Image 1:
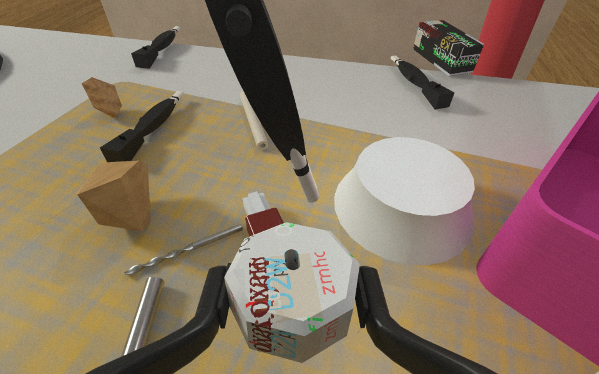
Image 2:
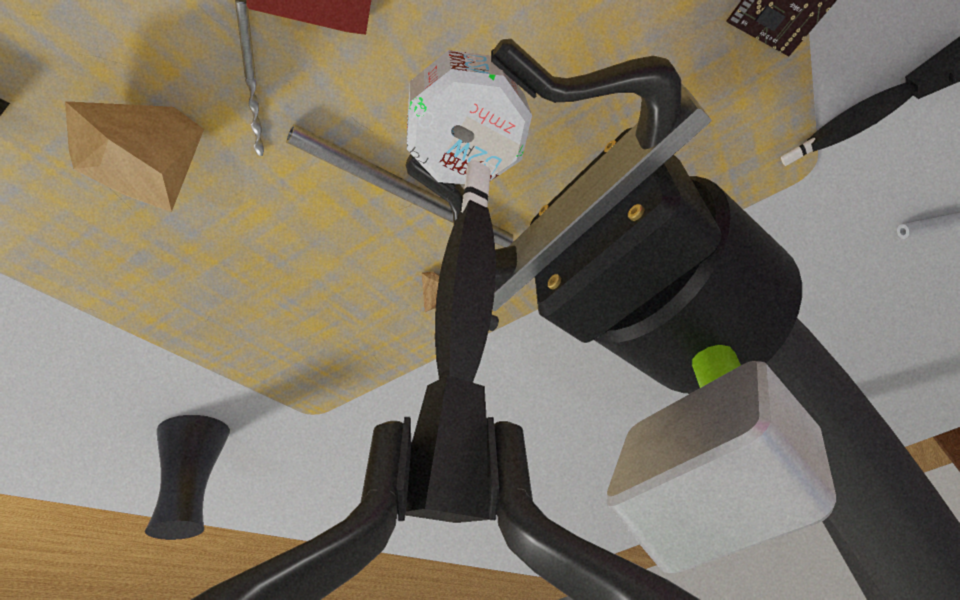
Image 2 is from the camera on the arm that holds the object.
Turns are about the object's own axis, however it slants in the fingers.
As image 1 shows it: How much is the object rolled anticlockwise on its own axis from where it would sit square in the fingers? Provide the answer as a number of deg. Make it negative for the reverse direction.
-30
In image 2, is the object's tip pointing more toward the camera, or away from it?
away
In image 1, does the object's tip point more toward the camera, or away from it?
away
